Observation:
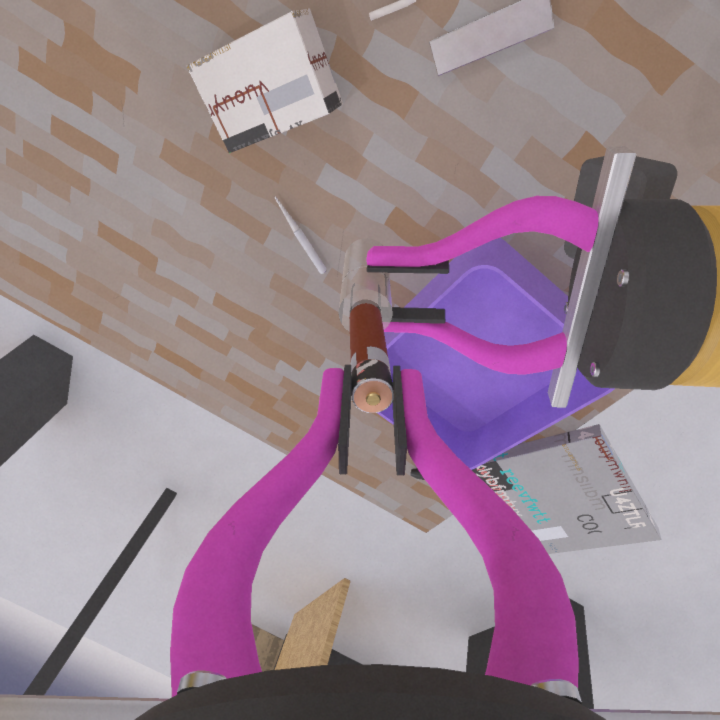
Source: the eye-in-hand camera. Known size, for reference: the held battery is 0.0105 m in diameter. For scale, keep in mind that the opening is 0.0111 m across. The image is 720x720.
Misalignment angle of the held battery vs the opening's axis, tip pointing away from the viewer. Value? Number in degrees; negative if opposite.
3.4
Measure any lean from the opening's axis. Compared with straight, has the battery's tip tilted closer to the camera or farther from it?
Farther from the camera.
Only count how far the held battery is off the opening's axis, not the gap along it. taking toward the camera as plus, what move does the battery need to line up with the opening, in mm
-4.3 mm
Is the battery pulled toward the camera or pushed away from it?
pulled
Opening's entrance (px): (365, 313)
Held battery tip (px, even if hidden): (365, 317)
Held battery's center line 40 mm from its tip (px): (372, 387)
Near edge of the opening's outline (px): (365, 299)
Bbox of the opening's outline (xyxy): [349, 299, 381, 327]
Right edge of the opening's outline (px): (381, 314)
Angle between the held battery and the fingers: 4.5°
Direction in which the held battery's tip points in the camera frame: [-0.03, -0.52, 0.85]
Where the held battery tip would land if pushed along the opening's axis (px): (365, 302)
